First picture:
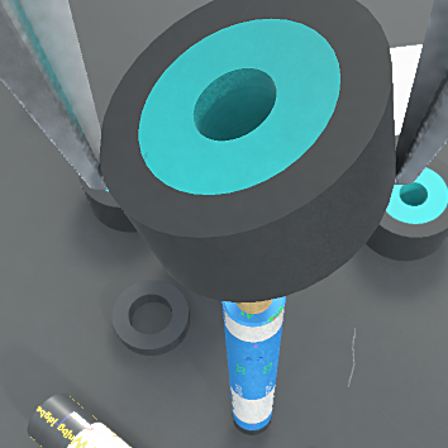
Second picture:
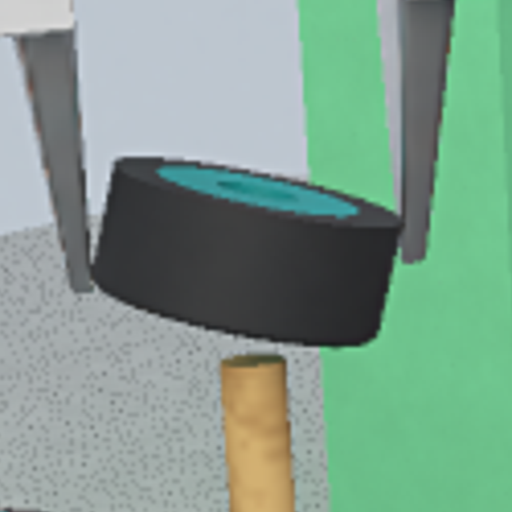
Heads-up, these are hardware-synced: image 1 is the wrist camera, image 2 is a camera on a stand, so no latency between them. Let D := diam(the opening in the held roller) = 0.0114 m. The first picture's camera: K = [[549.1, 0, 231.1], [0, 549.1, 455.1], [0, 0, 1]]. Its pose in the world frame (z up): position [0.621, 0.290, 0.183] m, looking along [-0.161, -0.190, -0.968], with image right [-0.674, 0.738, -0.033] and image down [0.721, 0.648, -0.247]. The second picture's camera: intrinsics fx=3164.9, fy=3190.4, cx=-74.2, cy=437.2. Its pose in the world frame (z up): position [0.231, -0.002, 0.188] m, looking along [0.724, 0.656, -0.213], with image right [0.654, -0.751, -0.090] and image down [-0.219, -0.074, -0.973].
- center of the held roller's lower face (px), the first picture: [264, 191]
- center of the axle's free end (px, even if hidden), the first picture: [254, 186]
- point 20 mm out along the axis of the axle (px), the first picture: [256, 80]
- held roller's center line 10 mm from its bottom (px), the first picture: [247, 142]
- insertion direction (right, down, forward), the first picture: [0.03, 0.25, 0.97]
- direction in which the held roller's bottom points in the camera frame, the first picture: [0.30, 0.26, 0.92]
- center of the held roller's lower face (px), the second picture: [233, 309]
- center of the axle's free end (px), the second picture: [252, 360]
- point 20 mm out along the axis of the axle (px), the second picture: [242, 212]
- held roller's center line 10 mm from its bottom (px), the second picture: [248, 237]
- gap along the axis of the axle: 6 mm
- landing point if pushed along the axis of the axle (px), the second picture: [236, 352]
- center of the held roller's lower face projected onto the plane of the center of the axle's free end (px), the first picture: [263, 216]
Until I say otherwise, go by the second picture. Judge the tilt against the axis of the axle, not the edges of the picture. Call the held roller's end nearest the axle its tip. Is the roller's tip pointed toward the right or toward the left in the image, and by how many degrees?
Toward the left, 16°
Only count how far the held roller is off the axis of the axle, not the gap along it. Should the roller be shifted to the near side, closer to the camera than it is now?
Yes
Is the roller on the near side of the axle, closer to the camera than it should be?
No
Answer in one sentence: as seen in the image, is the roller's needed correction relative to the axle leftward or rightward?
Its needed correction is rightward.
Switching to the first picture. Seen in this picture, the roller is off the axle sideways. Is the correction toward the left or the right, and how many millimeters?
Toward the left, 2 mm
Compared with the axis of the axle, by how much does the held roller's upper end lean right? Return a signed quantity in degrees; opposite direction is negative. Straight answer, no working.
-16
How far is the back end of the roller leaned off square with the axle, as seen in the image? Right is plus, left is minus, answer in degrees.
-16°
